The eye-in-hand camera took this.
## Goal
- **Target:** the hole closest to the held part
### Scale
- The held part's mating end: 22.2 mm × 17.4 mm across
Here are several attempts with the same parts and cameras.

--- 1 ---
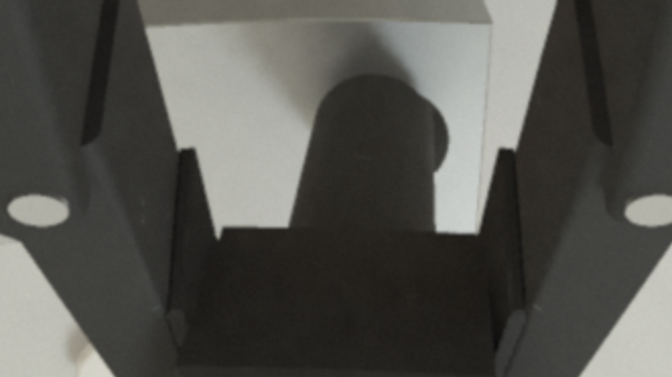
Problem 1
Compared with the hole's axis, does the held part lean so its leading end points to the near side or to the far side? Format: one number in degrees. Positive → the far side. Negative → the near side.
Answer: 2

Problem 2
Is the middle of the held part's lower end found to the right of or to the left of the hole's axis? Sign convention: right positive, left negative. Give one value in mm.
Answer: -2.8

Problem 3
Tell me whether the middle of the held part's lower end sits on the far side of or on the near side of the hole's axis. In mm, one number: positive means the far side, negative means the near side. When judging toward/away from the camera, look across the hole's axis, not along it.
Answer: -4.6

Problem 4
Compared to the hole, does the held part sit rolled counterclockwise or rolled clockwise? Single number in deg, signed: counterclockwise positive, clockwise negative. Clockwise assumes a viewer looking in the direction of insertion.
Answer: 0

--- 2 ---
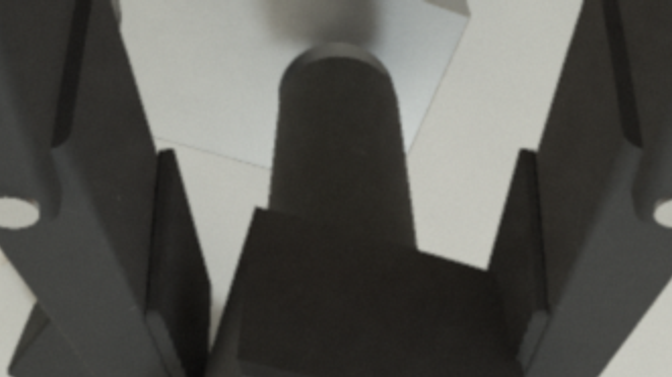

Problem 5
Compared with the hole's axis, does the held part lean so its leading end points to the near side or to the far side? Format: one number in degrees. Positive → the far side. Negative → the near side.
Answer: -1

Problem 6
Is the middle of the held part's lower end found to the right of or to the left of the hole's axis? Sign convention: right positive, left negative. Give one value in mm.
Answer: 0.5

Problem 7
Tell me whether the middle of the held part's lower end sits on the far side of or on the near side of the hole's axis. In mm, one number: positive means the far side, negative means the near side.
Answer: -2.4

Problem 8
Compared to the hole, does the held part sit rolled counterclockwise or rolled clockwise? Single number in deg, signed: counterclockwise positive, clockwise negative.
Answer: 2

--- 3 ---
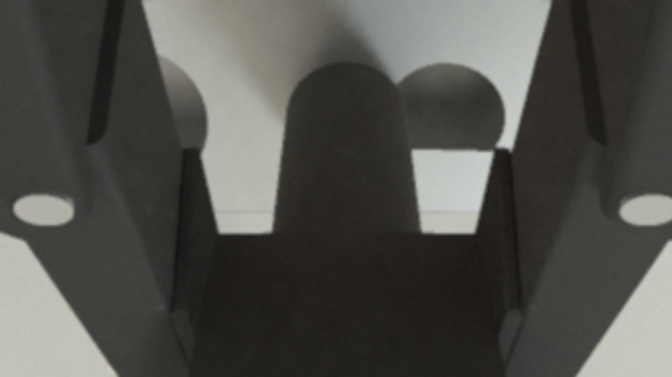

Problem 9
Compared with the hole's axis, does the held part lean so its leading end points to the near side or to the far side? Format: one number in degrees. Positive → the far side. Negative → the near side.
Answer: -1

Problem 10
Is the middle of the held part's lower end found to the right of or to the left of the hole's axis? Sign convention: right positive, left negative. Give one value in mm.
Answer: -18.1

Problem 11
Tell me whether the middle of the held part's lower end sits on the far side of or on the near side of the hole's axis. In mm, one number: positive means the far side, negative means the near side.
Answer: -3.0

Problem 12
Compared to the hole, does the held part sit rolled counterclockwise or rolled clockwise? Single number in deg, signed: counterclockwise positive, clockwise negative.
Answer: 0
